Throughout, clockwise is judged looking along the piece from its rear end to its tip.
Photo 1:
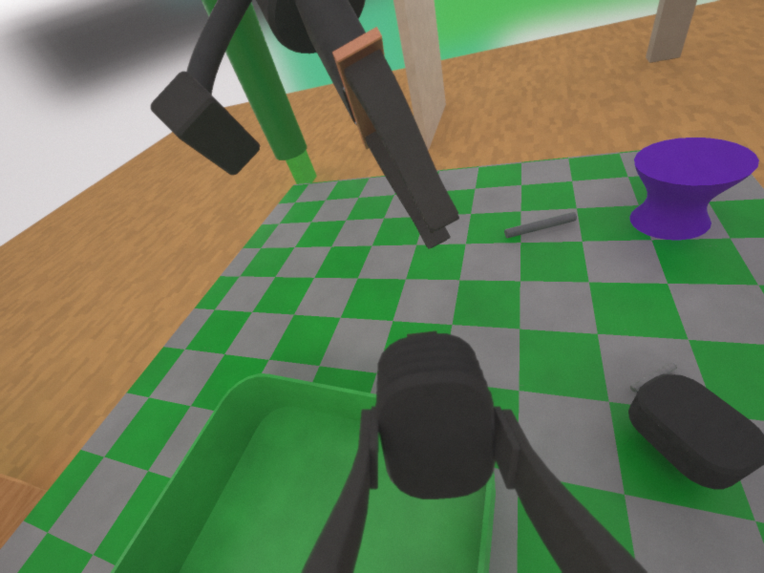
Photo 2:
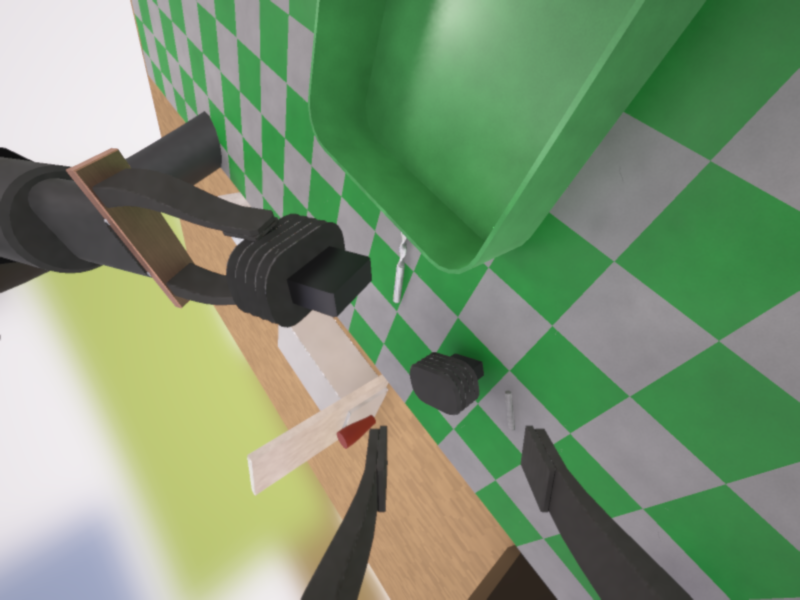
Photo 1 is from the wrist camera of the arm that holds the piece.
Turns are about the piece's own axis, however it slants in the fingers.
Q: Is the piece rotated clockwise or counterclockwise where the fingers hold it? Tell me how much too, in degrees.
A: counterclockwise, 8°

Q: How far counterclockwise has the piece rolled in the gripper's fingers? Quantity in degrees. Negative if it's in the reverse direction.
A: 8
